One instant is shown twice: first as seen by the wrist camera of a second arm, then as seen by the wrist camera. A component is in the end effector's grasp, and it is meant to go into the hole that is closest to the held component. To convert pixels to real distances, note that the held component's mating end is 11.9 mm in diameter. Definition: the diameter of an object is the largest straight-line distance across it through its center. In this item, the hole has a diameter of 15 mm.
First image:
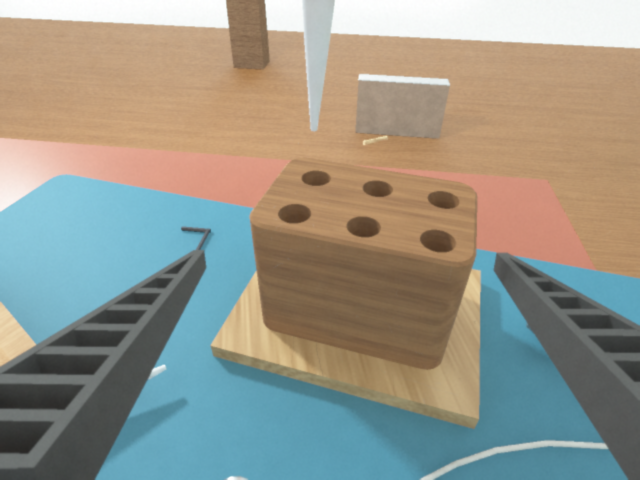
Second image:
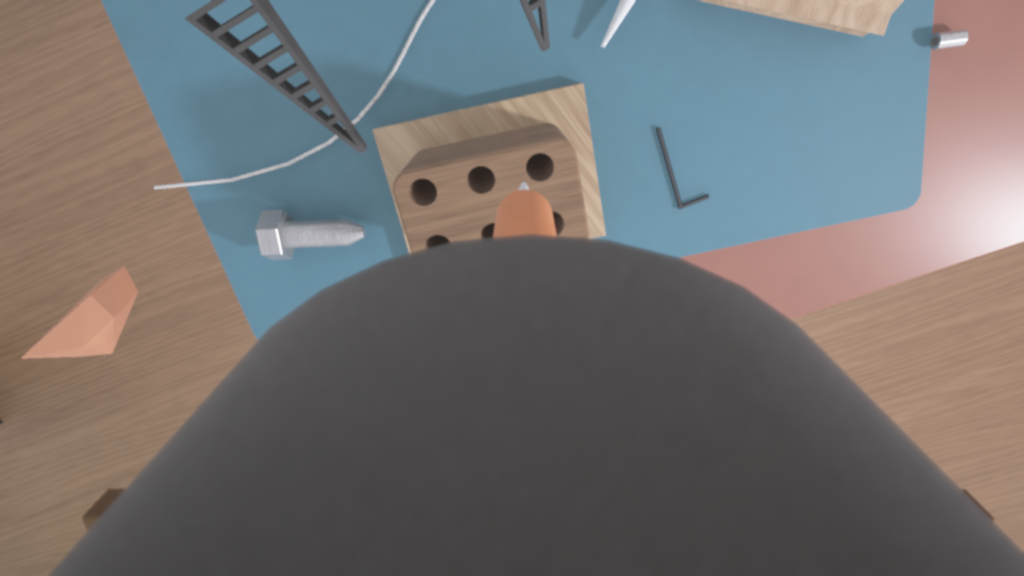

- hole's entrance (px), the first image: [294, 213]
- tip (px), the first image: [313, 129]
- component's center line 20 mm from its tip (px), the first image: [315, 75]
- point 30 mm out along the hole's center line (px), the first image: [292, 153]
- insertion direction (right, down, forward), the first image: [-0.02, 0.78, 0.63]
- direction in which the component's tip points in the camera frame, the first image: [-0.05, 0.77, 0.63]
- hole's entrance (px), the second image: [540, 167]
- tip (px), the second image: [523, 184]
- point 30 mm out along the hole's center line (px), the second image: [544, 179]
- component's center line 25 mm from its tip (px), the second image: [524, 198]
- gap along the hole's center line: 42.8 mm
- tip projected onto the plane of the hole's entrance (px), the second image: [520, 167]
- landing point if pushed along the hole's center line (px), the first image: [314, 220]
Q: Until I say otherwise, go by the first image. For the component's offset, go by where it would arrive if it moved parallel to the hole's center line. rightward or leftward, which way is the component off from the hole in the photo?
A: rightward
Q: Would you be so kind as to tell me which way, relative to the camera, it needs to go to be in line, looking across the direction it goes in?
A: Away from the camera
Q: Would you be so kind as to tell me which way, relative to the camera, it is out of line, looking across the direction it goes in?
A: Toward the camera
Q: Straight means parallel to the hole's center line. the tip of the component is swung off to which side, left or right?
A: left
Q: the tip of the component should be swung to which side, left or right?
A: right
